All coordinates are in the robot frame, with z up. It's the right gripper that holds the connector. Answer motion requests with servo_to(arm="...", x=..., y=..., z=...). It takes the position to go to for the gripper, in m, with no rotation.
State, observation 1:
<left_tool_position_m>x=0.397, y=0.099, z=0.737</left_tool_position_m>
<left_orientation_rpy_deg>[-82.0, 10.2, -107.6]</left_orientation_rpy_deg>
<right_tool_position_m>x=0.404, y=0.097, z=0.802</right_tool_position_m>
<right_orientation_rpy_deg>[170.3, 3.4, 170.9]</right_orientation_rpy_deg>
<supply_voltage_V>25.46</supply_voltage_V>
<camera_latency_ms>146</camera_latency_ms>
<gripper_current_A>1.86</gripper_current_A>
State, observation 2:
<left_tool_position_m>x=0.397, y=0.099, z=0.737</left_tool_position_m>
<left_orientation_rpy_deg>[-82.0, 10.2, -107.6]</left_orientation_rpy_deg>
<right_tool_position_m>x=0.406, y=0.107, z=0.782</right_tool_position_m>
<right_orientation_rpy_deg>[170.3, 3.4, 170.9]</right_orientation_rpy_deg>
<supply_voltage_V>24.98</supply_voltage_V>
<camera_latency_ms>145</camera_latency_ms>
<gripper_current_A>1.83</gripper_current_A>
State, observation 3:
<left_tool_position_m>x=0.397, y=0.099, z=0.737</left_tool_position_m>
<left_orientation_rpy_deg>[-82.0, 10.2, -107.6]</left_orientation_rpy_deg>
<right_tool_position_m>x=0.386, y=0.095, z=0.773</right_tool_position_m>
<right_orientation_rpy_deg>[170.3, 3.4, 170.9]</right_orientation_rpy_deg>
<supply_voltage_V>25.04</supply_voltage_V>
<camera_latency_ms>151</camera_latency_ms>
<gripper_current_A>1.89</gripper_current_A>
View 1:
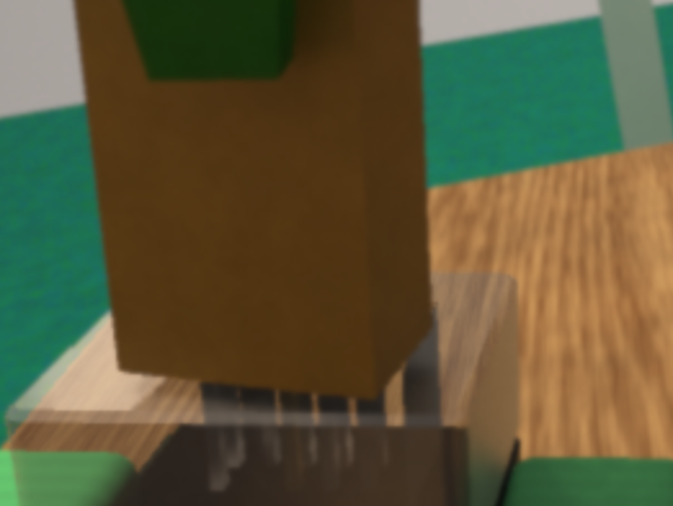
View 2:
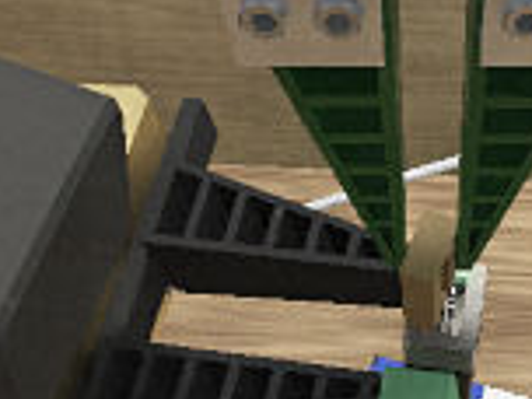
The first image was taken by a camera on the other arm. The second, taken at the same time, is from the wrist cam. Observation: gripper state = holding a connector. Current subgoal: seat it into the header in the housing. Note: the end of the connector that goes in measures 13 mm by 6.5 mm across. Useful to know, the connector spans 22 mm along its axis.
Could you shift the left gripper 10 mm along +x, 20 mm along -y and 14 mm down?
servo_to(arm="left", x=0.407, y=0.079, z=0.723)
